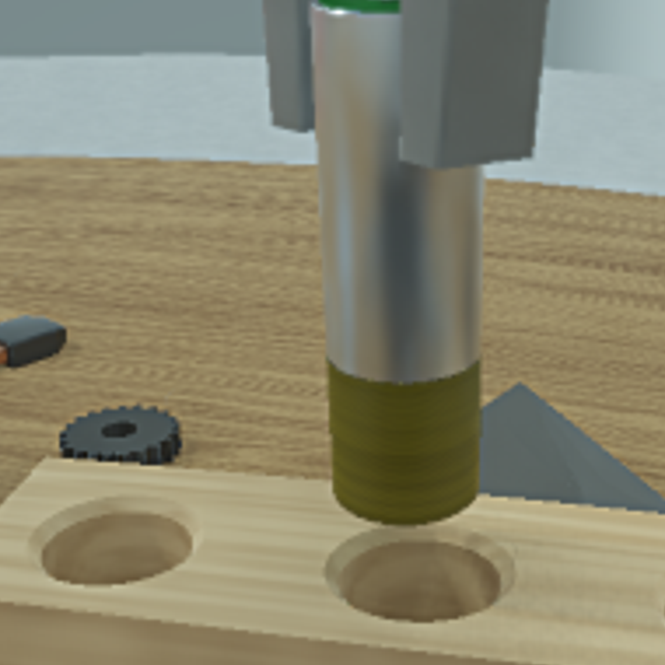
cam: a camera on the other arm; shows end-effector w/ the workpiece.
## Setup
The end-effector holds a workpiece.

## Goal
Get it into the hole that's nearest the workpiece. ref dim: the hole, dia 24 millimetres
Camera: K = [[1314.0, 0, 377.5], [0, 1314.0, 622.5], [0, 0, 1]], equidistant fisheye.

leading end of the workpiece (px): (405,488)
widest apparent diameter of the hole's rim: 164 px
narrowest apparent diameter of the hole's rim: 85 px
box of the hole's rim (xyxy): [338, 529, 502, 614]
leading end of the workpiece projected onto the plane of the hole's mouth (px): (405,557)
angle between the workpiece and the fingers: 6.2°
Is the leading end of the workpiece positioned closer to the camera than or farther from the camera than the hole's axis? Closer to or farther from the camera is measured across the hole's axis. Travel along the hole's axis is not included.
farther
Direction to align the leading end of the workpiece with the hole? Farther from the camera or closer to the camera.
closer
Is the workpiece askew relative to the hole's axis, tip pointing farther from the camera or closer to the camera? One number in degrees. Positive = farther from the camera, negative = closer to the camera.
3.9
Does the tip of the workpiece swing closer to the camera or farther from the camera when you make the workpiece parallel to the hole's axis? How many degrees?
closer, 3.9°
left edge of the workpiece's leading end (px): (332,488)
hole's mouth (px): (420,569)
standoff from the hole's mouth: 11.6 mm
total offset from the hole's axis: 3.9 mm
